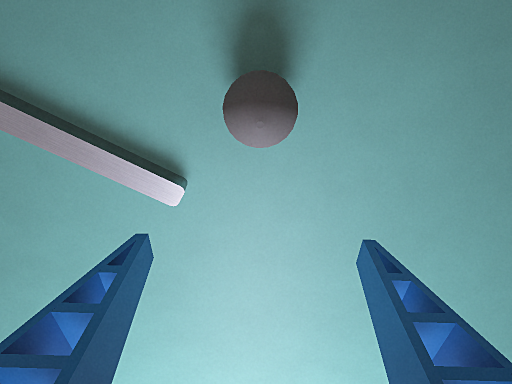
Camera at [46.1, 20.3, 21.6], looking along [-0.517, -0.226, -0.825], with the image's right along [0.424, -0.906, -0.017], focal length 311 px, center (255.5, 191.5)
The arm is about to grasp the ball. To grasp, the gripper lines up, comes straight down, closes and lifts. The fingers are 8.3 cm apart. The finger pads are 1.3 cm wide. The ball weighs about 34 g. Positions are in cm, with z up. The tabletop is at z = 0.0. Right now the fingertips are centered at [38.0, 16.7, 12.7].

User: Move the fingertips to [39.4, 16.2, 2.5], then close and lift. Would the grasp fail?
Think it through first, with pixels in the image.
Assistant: Open fingertips: [209, 124] and [337, 127]
Their height above the table: 2.5 cm
Way in: clear.
The fingers overlap it by 2.2 cm from their tips.
Width at the pads: 4.5 cm
Once gripped, the pads press on it about 15° from head-on.
Weight: about 34 g
Center of mass: [260, 110], 1.0 cm horizontally from the middle of where it's gripped
The pads can hold that.
Answer: No.

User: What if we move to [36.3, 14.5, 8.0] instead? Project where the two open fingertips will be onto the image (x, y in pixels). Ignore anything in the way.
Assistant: [206, 219] and [352, 223]

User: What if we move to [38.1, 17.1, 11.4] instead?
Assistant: [149, 221] and [343, 227]
